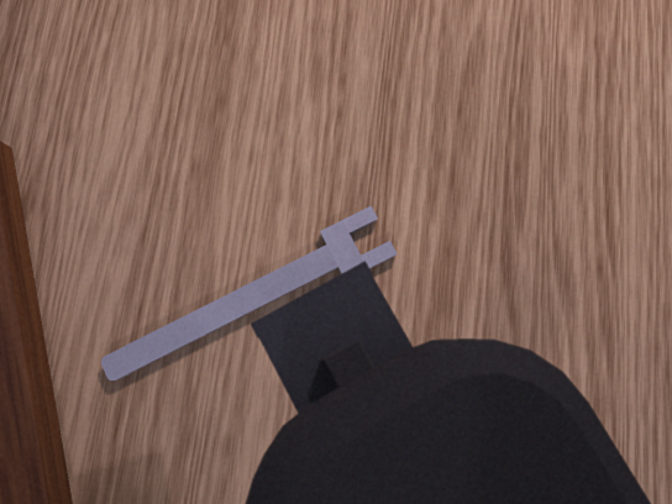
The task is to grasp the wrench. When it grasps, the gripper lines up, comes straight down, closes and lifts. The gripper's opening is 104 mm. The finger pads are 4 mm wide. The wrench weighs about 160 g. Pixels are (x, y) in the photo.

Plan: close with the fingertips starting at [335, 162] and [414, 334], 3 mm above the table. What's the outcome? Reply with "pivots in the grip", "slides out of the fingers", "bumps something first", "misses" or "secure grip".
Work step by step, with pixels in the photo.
Way in: clear.
The fingers overlap it by 5 mm from their tips.
Width at the pads: 29 mm
Once gripped, the pads press on it head-on.
Weight: about 160 g
Center of mass: [261, 292], 66 mm horizontally from the middle of where it's gripped
The pads can hold that.
Answer: secure grip
